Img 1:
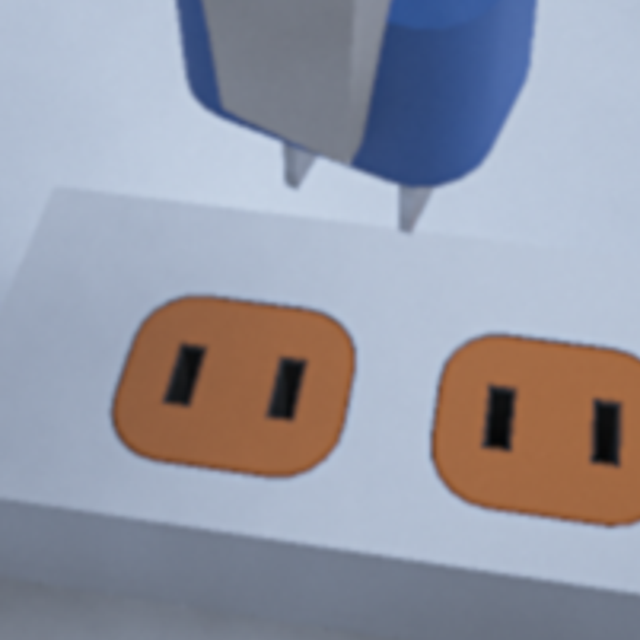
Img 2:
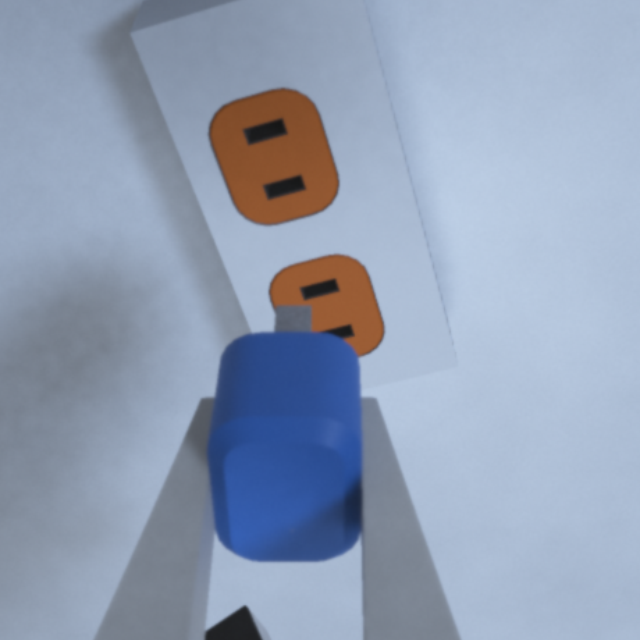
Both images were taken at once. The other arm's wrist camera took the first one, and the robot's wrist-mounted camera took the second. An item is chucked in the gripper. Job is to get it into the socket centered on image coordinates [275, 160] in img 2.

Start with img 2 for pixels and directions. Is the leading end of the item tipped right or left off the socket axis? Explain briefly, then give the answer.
Leading end at (295, 336)
30 mm back along its center line: (288, 449)
If it were straight, that would be at (295, 445)
The difference has a component of 6.6 px left
At about 6.37 px/mm, that's 6.6 / 6.37 = 1.0 mm
Its back end leans asin(1.0 / 30) = 2° that way, so its leading end points right
Answer: right
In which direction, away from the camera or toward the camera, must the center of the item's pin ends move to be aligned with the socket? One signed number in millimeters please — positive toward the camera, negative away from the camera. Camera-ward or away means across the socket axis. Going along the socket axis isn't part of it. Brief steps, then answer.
Img 2: leading end at (295, 336), socket at (275, 160)
Img 1: leading end at (360, 188), socket at (235, 381)
Let g be the gap along the axis, d the offset away from img 2's camera, and s the offset to the right in img 2
s ≈ 4.2 mm
In img 2 it looks 31.0 mm out along the axis: 0.42 g + 0.91 d - 0.02 s = 31.0
In img 1 it looks 16.1 mm out along the axis: 0.53 g - 0.52 d + 0.66 s = 16.1
Solving: g = 40.4 mm, d = 15.5 mm
Answer: 15.5
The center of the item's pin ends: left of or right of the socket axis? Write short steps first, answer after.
Leading end at (295, 336), socket at (275, 160)
Gap along the axis ≈ 40.4 mm
Pushed straight in, it lands at (294, 228)
Its miss has a component of 20.3 px right
Scale that way ≈ 4.81 px/mm
Offset = 20.3 / 4.81 = 4.2 mm
Answer: right
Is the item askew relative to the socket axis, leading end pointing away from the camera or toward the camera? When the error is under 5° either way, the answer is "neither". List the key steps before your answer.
Leading end at (295, 336)
30 mm back along its center line: (288, 449)
If it were straight, that would be at (295, 445)
The difference has a component of 4.2 px away from the camera
At about 4.82 px/mm, that's 4.2 / 4.82 = 0.9 mm
Its back end leans asin(0.9 / 30) = 2° that way, so its leading end points toward the camera
Answer: neither
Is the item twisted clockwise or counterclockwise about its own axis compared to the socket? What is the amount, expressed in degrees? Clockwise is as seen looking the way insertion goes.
16° clockwise
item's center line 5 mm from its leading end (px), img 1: (359, 158)
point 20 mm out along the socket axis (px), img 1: (223, 281)
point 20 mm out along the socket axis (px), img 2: (273, 205)
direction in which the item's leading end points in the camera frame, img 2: [0.00, -0.62, 0.78]
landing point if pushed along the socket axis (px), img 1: (365, 405)
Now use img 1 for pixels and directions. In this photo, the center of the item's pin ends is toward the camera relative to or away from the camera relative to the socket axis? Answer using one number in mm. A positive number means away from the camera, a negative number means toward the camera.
-5.2
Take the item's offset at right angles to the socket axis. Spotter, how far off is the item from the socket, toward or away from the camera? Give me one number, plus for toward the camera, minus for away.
+5.2 mm
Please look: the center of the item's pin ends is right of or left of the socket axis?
right
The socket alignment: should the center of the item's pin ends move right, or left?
left
